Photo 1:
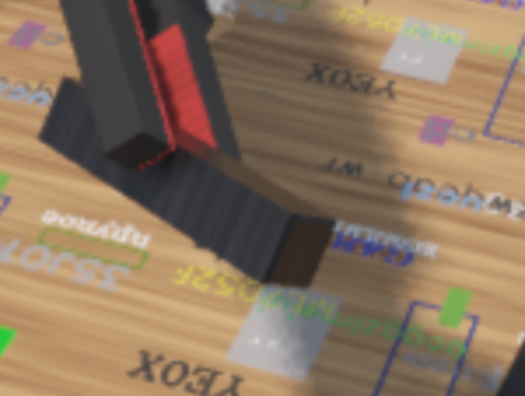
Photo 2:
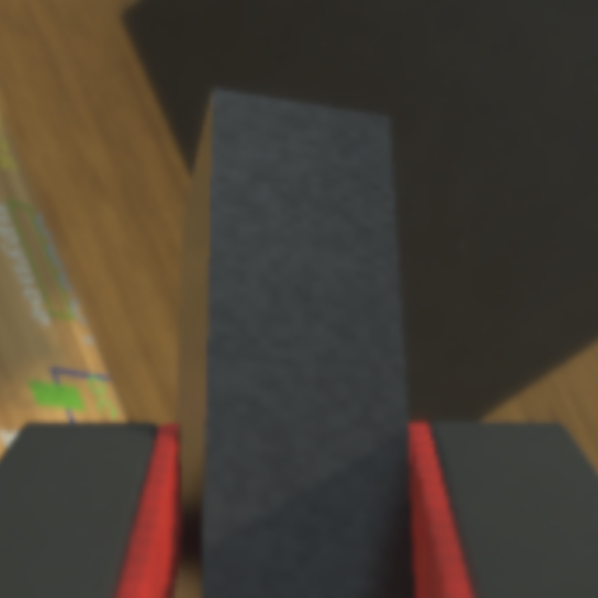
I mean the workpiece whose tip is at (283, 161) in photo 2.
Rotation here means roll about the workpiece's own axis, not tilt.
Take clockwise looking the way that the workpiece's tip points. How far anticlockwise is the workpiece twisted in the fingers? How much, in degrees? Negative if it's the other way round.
-12

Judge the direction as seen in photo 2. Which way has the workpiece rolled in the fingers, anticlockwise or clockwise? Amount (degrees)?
12 deg clockwise
